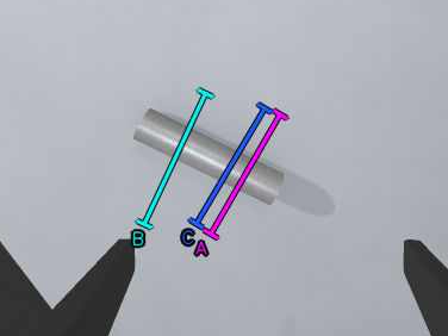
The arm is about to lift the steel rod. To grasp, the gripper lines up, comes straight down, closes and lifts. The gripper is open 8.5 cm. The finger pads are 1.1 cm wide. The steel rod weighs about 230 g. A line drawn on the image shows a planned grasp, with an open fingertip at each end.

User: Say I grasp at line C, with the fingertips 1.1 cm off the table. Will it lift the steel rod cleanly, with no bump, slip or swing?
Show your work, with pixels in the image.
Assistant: Open fingertips: (196, 223) and (264, 108)
Way in: clear.
The fingers overlap it by 0.9 cm from their tips.
Width at the pads: 2.0 cm
Once gripped, the pads press on it about 5° from head-on.
Weight: about 230 g
Center of mass: (209, 156), 1.4 cm horizontally from the middle of where it's gripped
The pads can hold that.
Answer: Yes
